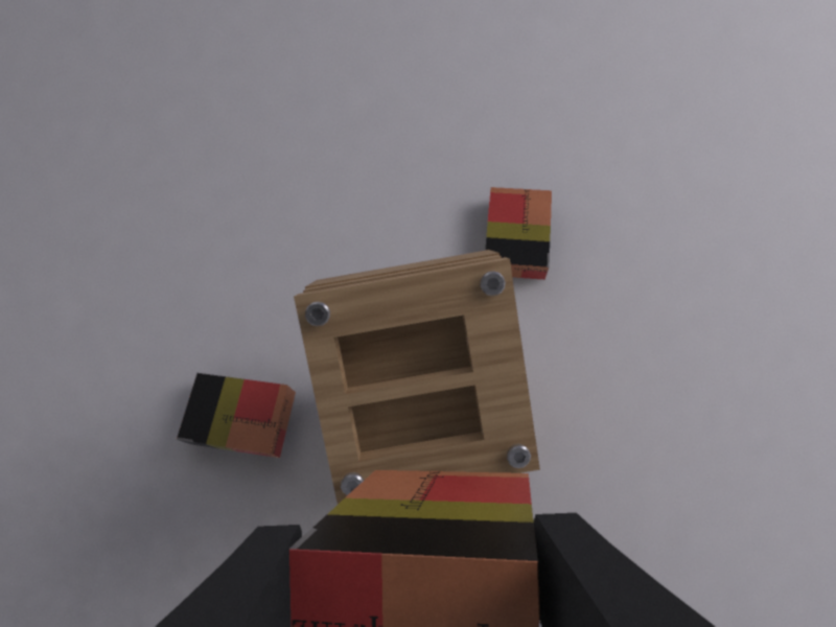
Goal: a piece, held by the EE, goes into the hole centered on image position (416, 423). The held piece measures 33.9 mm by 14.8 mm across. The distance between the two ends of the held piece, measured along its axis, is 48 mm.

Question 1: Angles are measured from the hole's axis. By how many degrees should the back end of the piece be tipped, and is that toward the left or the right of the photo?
10°, toward the right.

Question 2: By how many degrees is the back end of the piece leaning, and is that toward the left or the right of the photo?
10°, toward the left.

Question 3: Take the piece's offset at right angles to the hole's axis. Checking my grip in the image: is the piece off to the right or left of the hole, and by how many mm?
Right, 6.2 mm

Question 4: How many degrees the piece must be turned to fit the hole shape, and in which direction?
8° counterclockwise

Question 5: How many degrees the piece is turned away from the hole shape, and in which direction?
8° clockwise

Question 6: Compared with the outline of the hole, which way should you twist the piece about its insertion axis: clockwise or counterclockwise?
Twist it counterclockwise.

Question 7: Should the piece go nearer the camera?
Yes

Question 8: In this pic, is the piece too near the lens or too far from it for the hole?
Too far

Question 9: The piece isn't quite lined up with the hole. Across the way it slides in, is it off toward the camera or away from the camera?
away

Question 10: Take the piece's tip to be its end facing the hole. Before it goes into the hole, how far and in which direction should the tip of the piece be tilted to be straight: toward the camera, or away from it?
13° toward the camera

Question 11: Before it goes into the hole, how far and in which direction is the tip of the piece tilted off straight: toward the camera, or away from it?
13° away from the camera
